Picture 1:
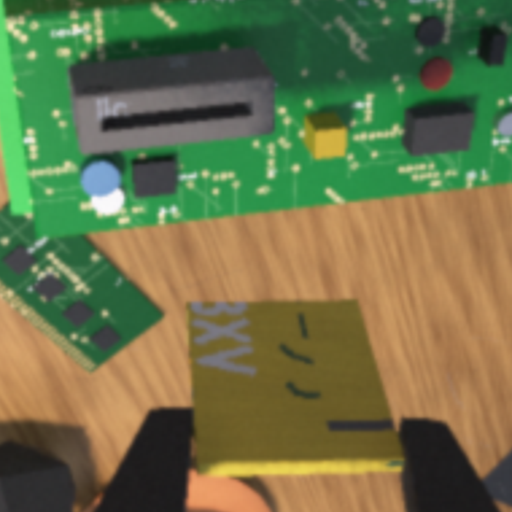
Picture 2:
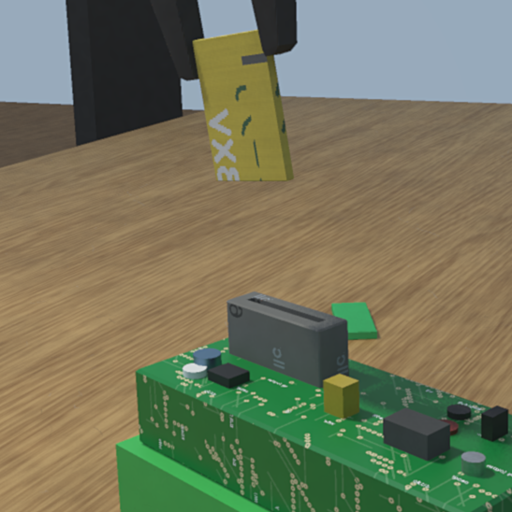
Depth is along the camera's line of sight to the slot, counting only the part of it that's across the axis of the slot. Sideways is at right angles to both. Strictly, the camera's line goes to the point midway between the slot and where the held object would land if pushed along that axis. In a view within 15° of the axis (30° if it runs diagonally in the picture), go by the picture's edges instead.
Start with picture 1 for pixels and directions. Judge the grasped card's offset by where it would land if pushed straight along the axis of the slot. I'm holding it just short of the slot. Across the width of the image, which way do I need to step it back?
To the left.

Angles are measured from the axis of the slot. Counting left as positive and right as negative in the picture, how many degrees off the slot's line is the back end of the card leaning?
8.3°

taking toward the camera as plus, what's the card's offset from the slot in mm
-16 mm

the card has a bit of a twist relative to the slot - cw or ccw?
cw

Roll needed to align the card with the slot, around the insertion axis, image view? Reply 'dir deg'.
ccw 2.2

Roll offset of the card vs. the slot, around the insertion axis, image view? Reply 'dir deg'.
cw 2.2
